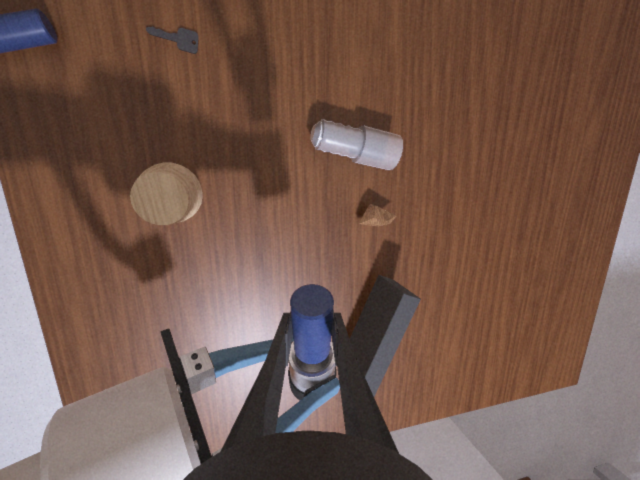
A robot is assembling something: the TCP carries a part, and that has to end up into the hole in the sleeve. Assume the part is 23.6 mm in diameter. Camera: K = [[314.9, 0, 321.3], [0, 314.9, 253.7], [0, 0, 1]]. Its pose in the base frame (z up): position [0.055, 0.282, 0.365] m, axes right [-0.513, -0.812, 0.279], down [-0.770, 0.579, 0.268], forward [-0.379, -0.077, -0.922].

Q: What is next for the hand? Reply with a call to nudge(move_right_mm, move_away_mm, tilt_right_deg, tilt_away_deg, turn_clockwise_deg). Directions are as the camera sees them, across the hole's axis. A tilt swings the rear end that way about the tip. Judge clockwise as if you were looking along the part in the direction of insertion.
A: nudge(0.0, 0.1, 0, 0, 0)

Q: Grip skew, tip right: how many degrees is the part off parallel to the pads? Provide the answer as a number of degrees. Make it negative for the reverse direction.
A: 0

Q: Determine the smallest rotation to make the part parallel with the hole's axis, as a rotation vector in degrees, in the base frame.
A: [0, 0, 0]

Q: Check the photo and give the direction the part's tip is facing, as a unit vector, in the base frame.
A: [-0.80, 0.36, -0.48]

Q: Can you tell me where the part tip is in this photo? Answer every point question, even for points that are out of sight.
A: (312, 347)

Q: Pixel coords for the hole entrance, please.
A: (312, 353)

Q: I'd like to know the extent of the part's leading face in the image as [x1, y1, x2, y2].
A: [296, 333, 328, 362]

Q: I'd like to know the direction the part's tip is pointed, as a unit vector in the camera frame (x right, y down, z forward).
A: [-0.02, 0.69, 0.72]

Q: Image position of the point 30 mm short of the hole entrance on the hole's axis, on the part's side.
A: (312, 330)

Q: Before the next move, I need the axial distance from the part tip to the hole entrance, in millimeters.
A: 8.3 mm

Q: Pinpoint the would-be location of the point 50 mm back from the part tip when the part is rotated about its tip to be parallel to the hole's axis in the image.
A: (312, 303)

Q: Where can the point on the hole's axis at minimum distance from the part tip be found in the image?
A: (312, 347)

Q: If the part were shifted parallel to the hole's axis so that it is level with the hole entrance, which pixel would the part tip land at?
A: (312, 353)
